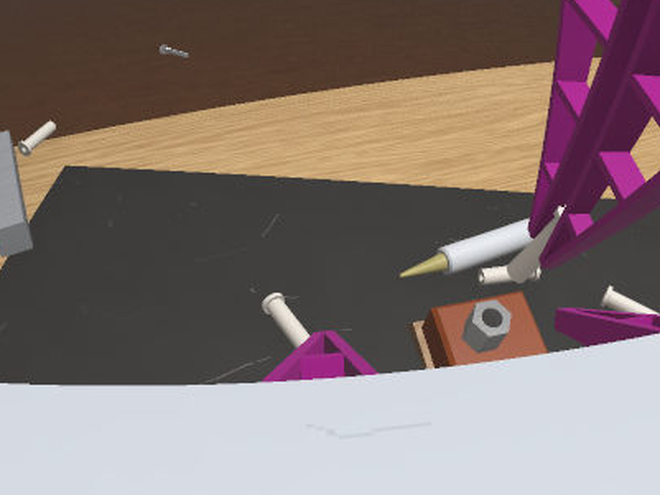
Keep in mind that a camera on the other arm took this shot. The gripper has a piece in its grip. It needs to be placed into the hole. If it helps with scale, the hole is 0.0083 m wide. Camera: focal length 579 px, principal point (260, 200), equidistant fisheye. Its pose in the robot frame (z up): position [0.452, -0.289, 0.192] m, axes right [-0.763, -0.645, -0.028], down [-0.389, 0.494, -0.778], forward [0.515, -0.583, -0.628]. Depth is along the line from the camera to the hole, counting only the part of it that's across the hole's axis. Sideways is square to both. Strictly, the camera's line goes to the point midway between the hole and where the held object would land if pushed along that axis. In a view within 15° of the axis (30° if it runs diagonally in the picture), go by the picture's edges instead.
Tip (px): (516, 273)
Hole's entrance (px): (492, 317)
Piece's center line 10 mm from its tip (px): (534, 255)
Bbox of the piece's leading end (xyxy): [506, 263, 525, 283]
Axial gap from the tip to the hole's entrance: 0.0281 m
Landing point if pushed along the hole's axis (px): (489, 316)

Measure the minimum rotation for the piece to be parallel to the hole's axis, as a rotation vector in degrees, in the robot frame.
[-11, 12, -3]

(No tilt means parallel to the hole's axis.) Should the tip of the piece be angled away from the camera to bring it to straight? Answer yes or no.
yes

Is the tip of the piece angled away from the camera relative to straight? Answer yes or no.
no

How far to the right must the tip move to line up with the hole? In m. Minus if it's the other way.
0.0012

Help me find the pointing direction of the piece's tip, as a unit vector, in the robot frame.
[0.34, 0.08, -0.94]

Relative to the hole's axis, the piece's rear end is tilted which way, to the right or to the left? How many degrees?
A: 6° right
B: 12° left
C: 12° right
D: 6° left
C

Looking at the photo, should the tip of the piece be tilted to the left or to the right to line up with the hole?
To the right.

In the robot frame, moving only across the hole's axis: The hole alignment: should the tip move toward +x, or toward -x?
-x
